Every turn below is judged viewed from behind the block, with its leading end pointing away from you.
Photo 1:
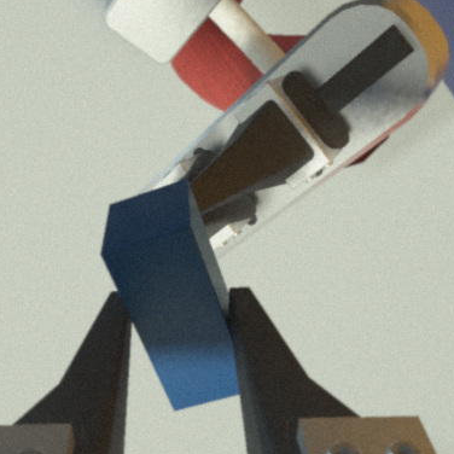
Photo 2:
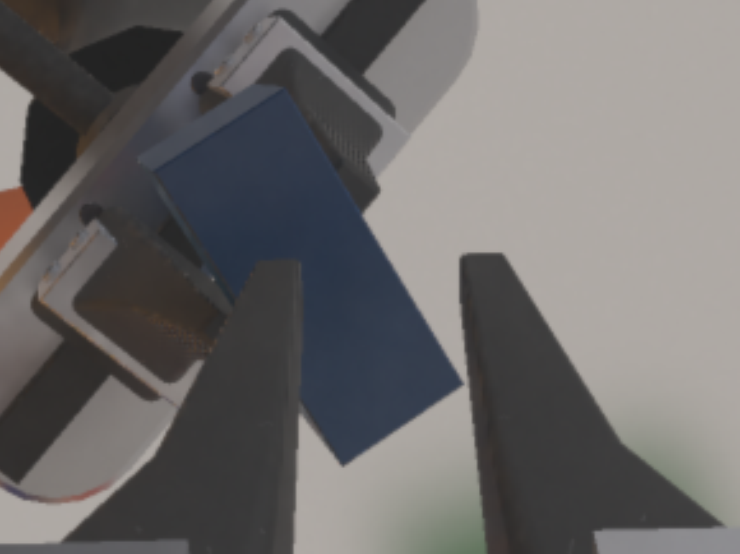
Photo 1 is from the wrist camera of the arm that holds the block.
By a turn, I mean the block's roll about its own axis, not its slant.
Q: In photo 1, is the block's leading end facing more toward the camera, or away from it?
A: Away

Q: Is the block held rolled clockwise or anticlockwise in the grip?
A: Anticlockwise
